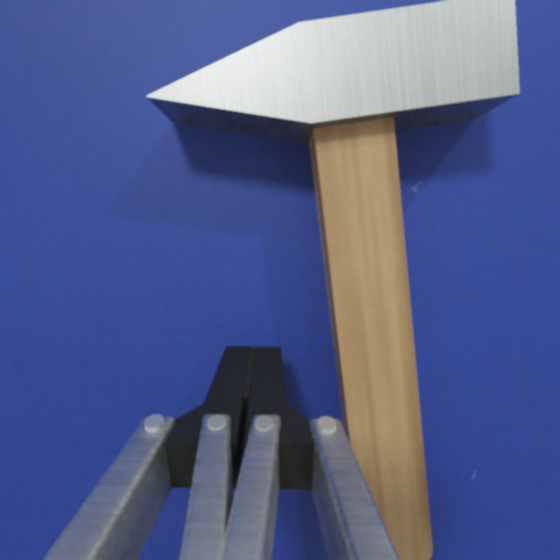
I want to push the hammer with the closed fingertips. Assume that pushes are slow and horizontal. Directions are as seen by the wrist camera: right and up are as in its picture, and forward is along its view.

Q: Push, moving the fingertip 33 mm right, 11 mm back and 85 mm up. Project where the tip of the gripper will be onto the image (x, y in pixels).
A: (356, 103)

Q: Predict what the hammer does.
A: It slides, and turns counterclockwise by about 20° (seen from above).

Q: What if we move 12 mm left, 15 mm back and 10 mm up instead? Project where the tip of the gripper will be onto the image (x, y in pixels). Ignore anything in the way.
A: (211, 341)
